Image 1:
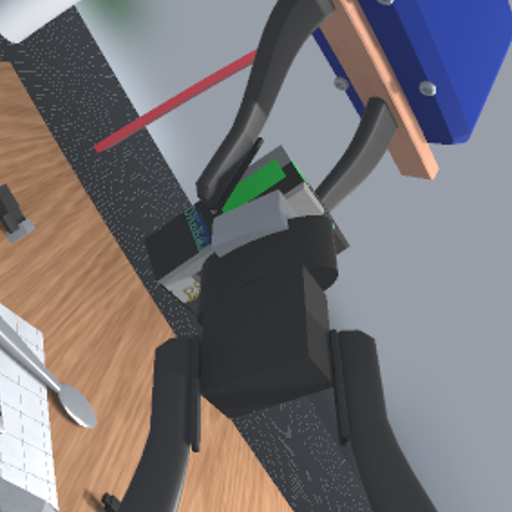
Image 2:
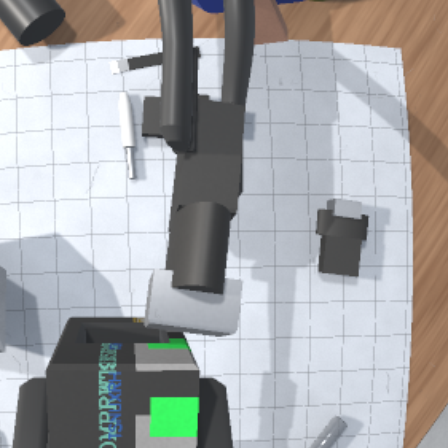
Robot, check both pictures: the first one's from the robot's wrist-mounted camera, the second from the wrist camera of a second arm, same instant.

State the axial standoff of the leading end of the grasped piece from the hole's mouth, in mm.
3 mm
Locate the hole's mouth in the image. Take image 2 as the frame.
[122, 332]
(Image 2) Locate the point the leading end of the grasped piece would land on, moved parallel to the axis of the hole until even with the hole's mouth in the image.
[186, 346]
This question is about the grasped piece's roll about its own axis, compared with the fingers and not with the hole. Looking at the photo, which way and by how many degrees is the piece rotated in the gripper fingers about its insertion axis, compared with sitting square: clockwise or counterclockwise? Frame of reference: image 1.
counterclockwise, 28°
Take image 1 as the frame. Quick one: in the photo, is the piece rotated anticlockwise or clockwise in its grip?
It's rotated anticlockwise in its grip.
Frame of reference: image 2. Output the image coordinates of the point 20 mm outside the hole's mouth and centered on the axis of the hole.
[122, 234]
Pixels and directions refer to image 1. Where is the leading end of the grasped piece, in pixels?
[264, 226]
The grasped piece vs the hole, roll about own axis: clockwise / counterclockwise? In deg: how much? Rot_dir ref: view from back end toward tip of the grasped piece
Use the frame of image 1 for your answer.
0°
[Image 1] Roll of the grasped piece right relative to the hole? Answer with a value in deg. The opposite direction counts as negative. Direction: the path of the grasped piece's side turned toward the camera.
0
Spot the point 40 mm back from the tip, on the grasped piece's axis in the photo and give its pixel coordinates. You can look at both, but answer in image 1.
[266, 383]
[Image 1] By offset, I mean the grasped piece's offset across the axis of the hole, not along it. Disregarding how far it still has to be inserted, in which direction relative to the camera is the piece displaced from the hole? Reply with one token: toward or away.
toward
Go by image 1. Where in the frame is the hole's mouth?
[244, 275]
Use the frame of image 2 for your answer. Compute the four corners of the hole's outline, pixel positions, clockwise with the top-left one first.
[85, 323], [159, 323], [165, 341], [80, 341]
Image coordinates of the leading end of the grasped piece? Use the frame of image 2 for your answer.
[187, 330]
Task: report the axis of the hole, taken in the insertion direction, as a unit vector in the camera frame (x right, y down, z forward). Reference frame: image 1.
[-0.32, -0.68, 0.66]
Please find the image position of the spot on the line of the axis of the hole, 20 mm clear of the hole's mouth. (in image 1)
[271, 338]
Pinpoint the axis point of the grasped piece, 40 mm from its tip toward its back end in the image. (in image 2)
[208, 129]
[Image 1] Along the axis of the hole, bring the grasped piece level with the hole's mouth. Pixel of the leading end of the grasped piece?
[260, 217]
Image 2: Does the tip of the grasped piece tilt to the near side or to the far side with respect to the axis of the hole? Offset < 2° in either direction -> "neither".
near side
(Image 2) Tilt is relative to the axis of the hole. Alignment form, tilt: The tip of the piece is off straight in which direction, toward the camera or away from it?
The tip is off straight by 16° toward the camera.
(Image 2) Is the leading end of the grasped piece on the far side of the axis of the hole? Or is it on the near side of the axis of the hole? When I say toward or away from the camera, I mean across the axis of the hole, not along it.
near side
